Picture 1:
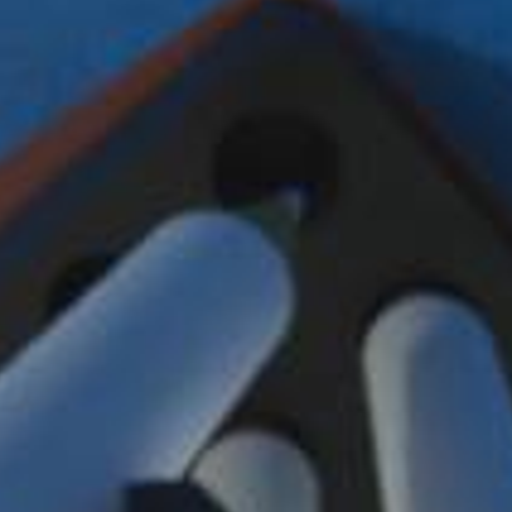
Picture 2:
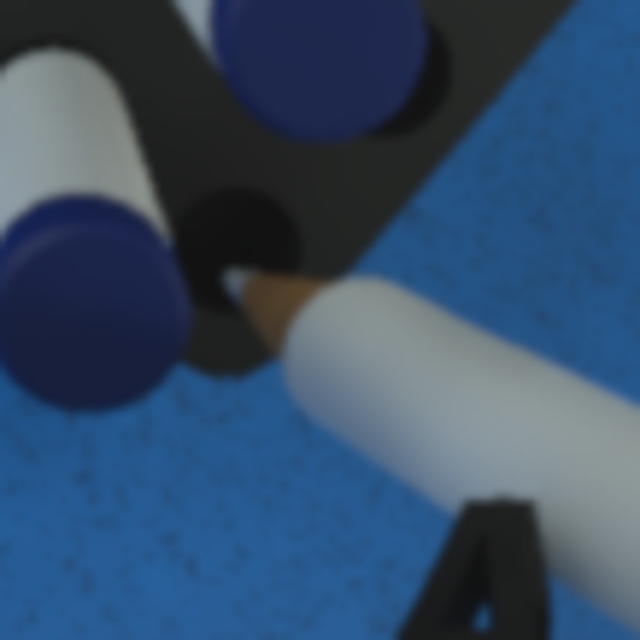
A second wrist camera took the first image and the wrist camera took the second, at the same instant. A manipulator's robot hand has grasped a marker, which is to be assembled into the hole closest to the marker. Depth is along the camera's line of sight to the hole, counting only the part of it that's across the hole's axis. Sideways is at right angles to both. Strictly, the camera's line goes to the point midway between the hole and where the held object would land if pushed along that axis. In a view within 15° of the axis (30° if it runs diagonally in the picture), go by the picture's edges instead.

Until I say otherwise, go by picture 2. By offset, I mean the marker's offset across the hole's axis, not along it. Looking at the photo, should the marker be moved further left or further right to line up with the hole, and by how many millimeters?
Further right, 2 mm

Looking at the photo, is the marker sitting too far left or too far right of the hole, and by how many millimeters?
Too far left, 2 mm

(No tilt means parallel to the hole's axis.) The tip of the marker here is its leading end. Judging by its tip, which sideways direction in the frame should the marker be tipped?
Right

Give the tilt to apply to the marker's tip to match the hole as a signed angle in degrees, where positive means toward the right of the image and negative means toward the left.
+15.1°
